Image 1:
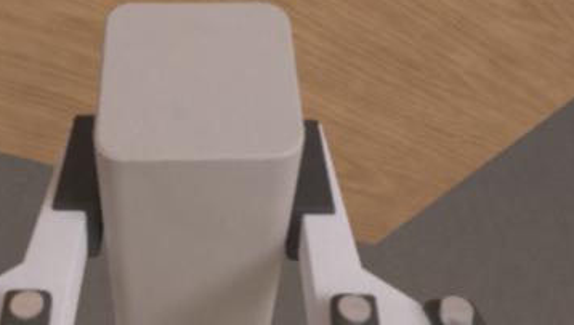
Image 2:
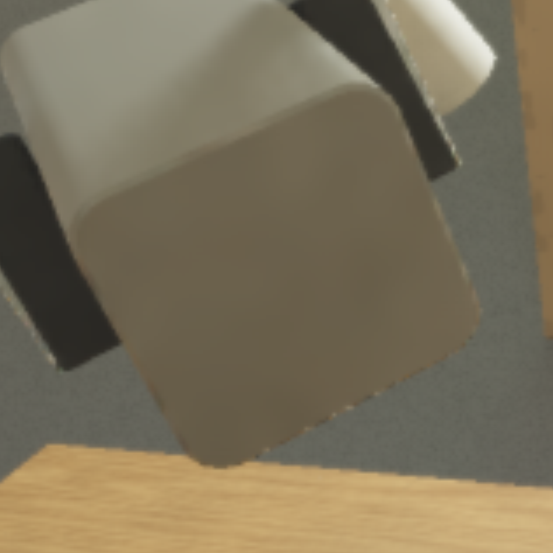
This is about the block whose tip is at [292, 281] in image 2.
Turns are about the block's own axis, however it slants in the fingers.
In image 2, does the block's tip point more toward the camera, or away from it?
toward
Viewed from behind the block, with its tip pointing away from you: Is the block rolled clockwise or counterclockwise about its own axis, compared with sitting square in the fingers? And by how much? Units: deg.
2° counterclockwise
